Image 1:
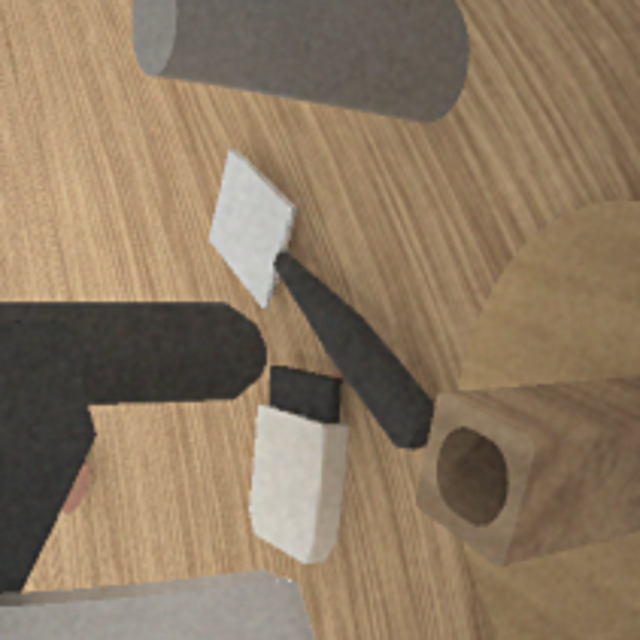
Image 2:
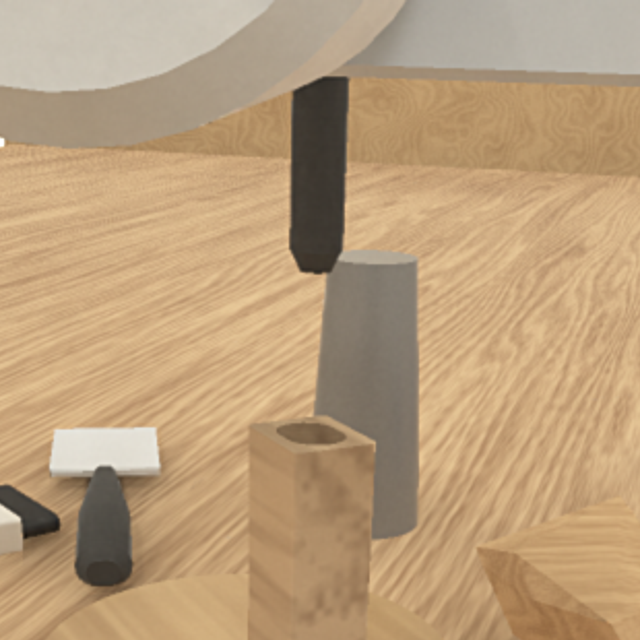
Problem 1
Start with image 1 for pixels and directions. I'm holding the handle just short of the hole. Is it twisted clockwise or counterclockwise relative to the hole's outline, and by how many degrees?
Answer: Clockwise, 32 degrees.
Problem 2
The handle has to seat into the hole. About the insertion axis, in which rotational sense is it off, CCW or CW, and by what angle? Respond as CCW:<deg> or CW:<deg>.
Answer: CW:32
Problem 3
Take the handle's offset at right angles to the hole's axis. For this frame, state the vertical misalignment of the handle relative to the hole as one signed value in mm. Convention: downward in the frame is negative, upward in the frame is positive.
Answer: +17 mm
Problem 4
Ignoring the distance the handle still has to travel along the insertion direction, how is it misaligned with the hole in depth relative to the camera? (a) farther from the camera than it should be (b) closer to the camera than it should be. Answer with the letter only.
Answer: a
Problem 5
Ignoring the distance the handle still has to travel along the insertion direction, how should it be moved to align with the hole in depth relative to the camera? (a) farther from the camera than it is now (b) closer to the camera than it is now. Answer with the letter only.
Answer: b
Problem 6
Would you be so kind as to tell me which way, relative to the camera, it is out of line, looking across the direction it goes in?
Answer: Away from the camera
